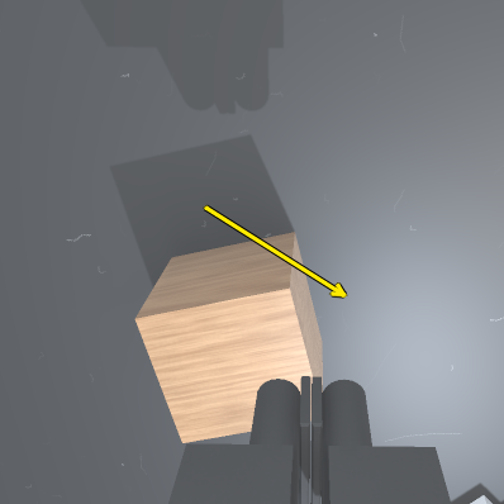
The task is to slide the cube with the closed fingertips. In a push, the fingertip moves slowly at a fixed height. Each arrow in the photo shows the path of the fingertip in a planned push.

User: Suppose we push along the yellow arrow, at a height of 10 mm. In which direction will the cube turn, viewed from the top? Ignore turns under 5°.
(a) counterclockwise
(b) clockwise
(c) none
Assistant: b
